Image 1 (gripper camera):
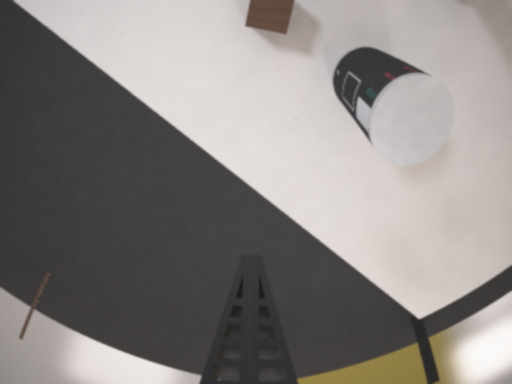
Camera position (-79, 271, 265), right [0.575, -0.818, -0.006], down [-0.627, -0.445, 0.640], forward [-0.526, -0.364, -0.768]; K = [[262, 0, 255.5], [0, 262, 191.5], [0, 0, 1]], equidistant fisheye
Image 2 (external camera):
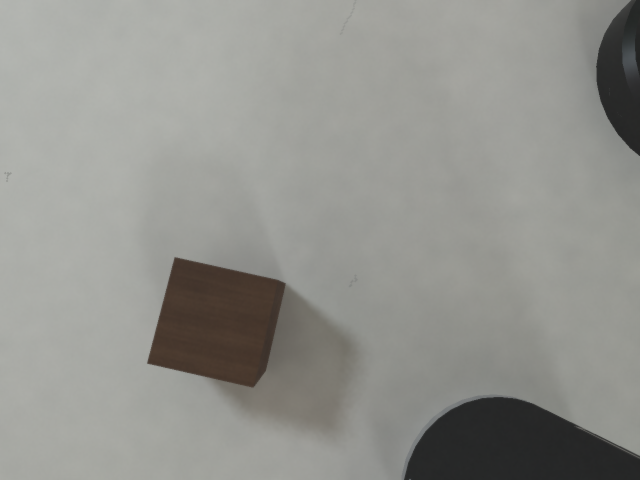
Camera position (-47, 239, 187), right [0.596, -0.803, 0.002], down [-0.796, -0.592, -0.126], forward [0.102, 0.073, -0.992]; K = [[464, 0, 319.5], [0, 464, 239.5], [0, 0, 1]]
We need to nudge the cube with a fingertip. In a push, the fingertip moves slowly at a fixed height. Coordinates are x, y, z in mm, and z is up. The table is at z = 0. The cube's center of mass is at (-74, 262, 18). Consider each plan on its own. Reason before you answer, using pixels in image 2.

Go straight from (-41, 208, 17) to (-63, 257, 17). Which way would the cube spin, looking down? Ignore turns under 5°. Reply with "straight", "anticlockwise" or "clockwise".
Center of mass: (224, 318)
Path: (398, 334) to (255, 303)
Looking along the push, its line passes 8 mm right of the center of mass.
Pushing on the right turns it counterclockwise.
Answer: anticlockwise

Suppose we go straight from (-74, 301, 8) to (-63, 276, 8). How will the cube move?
Center of mass: (224, 318)
Path: (151, 259) to (218, 274)
Looking along the push, its line passes 15 mm left of the center of mass.
Pushing on the left turns it clockwise.
Answer: It slides, and turns clockwise by about 30° (seen from above).

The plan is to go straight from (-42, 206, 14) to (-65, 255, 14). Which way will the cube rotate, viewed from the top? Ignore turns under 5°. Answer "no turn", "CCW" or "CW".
Center of mass: (224, 318)
Path: (401, 342) to (256, 310)
Looking along the push, its line passes 5 mm right of the center of mass.
Pushing on the right turns it counterclockwise.
Answer: CCW
